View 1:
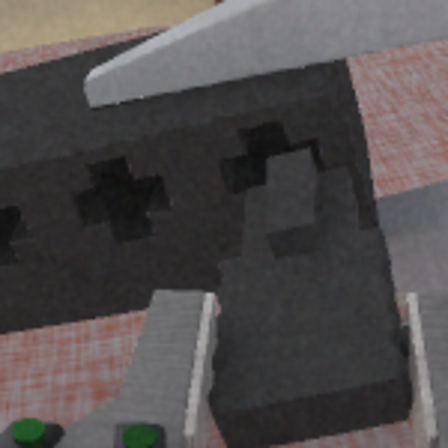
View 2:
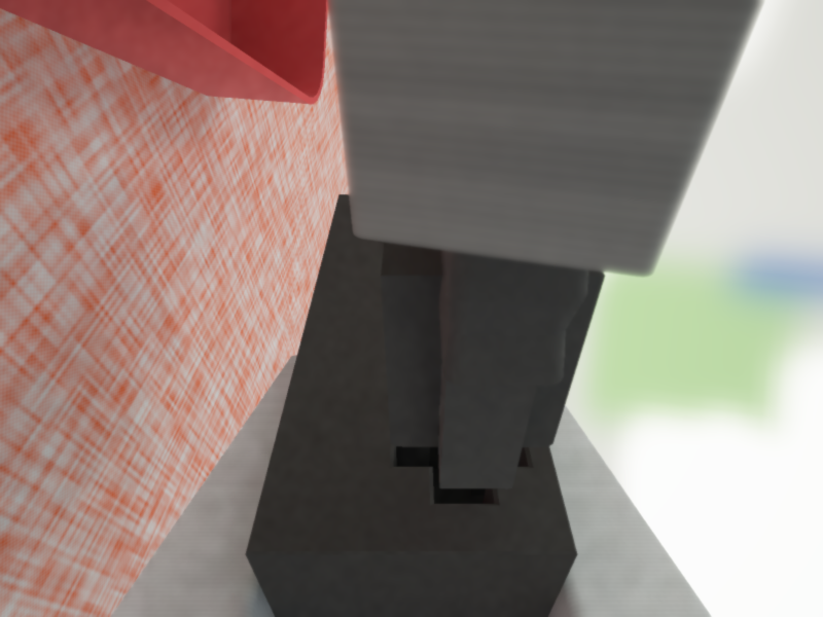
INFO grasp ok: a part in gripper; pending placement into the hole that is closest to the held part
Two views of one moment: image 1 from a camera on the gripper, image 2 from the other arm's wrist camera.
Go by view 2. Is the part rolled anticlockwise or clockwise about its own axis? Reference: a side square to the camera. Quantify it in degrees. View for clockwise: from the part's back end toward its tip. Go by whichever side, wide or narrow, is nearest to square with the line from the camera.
Anticlockwise, 10°

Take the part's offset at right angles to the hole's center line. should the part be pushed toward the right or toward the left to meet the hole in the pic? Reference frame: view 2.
toward the left

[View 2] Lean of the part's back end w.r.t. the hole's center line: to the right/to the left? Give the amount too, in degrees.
0°

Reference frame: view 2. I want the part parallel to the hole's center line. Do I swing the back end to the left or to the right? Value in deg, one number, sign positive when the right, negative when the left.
0

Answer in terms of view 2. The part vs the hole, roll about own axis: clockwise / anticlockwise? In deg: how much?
Clockwise, 1°

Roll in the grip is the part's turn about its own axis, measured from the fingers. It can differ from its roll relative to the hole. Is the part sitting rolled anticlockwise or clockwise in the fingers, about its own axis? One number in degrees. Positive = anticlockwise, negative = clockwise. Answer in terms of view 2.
14

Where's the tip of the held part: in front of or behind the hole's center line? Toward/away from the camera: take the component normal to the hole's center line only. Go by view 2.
In front
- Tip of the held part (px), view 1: (301, 194)
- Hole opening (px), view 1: (273, 168)
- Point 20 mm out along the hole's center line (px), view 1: (271, 218)
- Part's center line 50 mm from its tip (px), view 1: (309, 354)
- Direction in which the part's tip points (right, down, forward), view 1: [-0.03, -0.39, 0.92]
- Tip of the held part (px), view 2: (468, 421)
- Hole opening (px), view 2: (459, 440)
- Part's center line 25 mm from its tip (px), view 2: (484, 275)
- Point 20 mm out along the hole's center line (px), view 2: (467, 355)
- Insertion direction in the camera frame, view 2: [0.00, 0.78, 0.63]
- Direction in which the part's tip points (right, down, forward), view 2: [0.01, 0.77, 0.64]
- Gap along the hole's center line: 13.4 mm
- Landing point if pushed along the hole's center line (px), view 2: (462, 475)
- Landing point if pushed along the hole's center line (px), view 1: (301, 162)

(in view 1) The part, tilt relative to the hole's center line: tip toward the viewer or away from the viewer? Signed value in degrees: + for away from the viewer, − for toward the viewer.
0
